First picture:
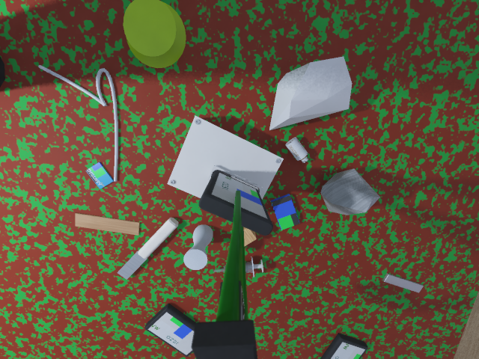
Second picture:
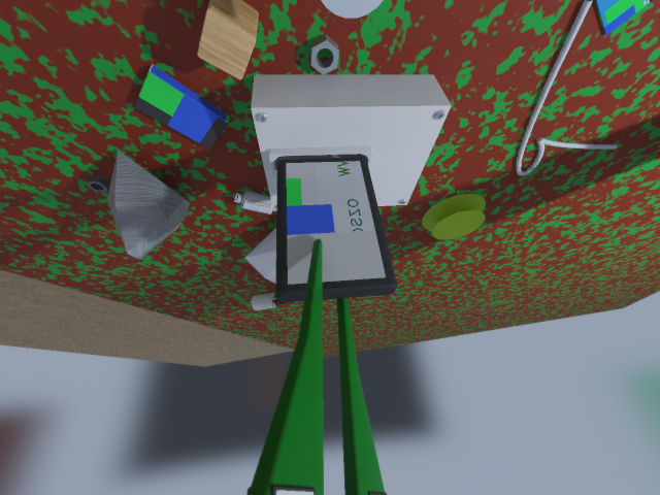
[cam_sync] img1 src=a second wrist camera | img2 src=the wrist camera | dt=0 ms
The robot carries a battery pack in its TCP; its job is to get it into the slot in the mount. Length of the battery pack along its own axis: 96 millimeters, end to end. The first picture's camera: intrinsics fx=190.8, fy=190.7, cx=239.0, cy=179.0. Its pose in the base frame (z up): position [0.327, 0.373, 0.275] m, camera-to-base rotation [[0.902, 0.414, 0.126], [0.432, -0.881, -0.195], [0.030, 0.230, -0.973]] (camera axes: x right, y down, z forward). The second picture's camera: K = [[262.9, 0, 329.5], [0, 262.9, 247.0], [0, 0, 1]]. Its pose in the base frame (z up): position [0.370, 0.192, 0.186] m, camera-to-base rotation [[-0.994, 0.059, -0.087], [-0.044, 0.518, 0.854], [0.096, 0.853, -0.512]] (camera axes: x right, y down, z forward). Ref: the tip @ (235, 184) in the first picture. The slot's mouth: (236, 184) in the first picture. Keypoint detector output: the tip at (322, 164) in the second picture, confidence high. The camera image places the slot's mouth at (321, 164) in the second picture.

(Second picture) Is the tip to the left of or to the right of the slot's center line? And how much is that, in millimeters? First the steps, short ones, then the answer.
Tip at (322, 164), slot at (321, 164)
Gap along the axis ≈ 0.2 mm
Pushed straight in, it lands at (322, 164)
Its miss has a component of 1.0 px to the right
Scale that way ≈ 1.43 px/mm
Offset = 1.0 / 1.43 = 0.7 mm
Final answer: Right, 0.7 mm
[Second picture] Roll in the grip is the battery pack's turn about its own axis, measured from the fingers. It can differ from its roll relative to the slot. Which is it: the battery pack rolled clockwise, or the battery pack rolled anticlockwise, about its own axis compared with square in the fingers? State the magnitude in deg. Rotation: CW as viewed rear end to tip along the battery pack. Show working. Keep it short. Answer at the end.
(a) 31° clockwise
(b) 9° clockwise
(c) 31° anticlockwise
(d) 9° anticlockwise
Across its tip, its midline runs from (279, 165) to (364, 163)
Square in the fingers, that would run from (287, 182) to (361, 144)
So it's rolled about 31° clockwise
Final answer: a
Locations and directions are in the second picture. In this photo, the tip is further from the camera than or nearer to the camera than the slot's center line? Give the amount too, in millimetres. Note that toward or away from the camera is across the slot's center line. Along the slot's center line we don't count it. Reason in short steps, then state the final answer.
The second picture: tip at (322, 164), slot at (321, 164)
The first picture: tip at (235, 184), slot at (236, 184)
Let g be the gap along the axis, d the offset away from the second picture's camera, and s the offset to the right in the second picture
s ≈ 0.7 mm
In the second picture it looks -0.1 mm out along the axis: 0.66 g + 0.75 d = -0.1
In the first picture it looks 0.0 mm out along the axis: 0.26 g - 0.9 d - 0.36 s = 0.0
Solving: g = 0.1 mm, d = -0.2 mm
Final answer: Nearer, 0.2 mm
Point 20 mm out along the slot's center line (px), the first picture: (236, 188)
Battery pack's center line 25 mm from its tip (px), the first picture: (235, 190)
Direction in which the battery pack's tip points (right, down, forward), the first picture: [-0.03, -0.23, 0.97]
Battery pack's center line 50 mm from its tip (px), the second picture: (329, 222)
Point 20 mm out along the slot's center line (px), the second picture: (324, 185)
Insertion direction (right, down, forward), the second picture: [-0.10, -0.85, 0.51]
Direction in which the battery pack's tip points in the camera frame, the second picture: [-0.09, -0.85, 0.51]
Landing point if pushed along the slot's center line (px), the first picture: (235, 184)
